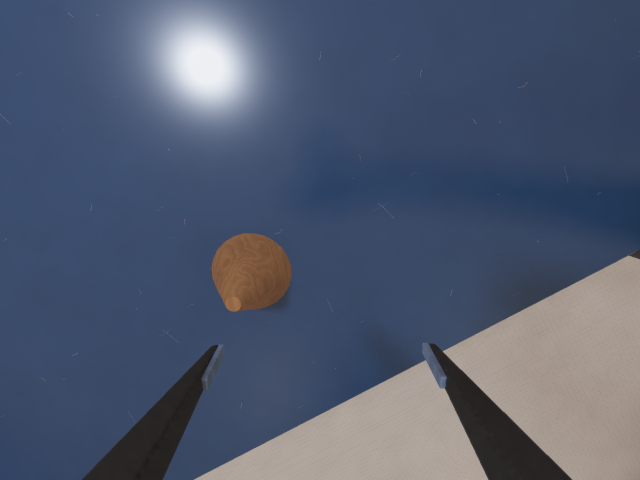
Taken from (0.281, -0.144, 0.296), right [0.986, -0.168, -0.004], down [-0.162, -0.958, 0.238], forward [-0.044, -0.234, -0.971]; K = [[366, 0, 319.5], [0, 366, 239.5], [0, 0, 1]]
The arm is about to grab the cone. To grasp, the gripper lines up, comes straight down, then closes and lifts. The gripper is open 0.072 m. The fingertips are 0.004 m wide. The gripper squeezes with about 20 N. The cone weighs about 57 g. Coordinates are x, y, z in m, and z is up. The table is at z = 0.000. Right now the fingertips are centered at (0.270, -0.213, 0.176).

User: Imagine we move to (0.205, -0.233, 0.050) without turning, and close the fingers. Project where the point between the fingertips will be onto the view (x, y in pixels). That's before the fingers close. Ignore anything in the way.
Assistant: (238, 294)

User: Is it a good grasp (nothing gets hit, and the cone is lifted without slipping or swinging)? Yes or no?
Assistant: Yes

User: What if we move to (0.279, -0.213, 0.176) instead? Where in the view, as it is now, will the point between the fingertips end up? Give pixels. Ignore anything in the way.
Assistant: (348, 344)

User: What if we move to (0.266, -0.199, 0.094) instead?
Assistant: (312, 253)
